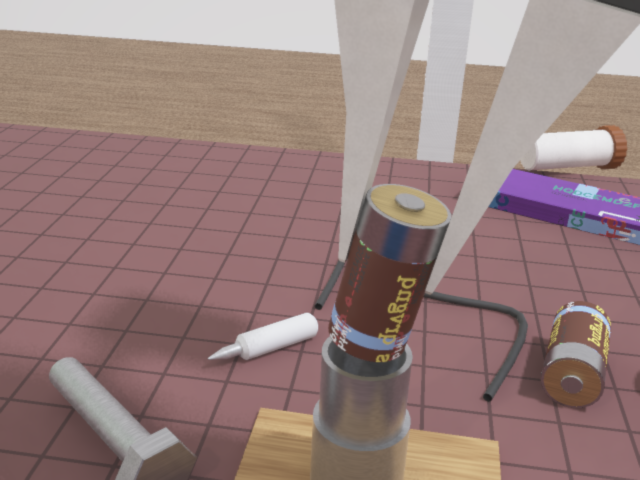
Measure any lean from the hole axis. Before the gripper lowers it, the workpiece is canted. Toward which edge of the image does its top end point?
Right
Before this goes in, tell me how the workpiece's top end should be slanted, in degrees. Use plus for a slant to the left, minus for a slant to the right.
+11°
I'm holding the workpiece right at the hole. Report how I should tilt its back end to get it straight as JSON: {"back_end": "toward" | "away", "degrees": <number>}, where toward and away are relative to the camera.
{"back_end": "away", "degrees": 2}
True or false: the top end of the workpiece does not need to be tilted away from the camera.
False
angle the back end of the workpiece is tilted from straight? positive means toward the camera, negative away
+2°
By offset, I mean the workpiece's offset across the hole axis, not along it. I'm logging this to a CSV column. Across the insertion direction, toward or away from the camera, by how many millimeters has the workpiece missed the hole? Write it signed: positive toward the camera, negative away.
3.3
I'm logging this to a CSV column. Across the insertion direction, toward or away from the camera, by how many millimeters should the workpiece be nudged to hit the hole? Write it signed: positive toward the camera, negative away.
-3.3
